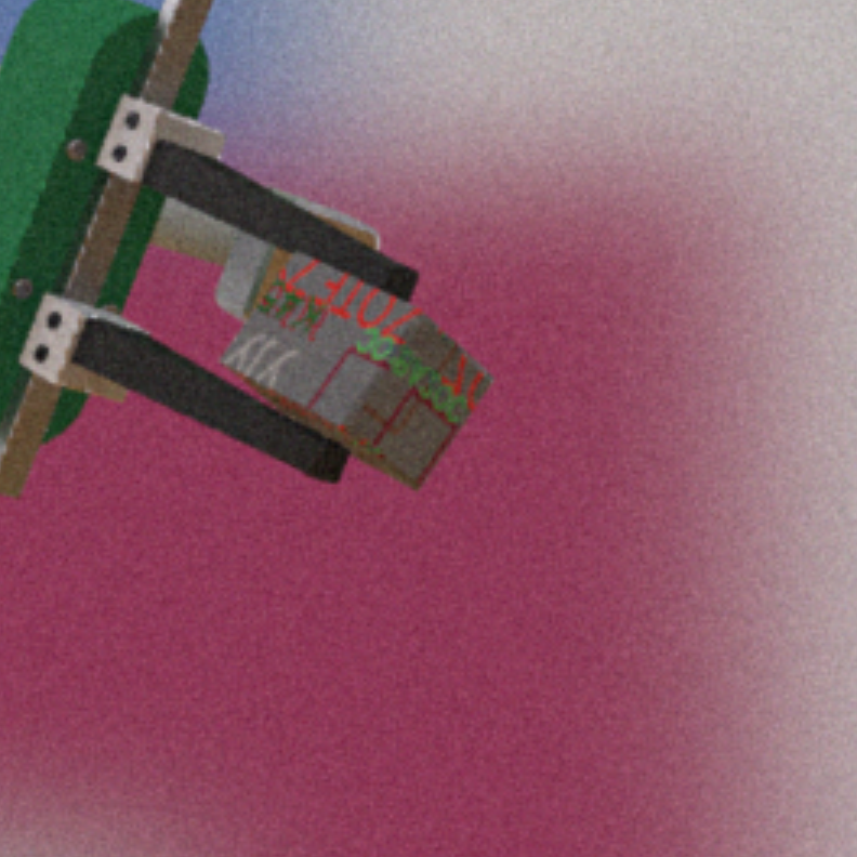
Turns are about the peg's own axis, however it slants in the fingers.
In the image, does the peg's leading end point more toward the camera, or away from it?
Toward
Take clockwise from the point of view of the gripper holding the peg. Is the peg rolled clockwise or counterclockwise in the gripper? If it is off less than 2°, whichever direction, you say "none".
Counterclockwise
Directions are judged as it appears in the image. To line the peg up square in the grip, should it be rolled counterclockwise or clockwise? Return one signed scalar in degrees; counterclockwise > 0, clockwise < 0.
18
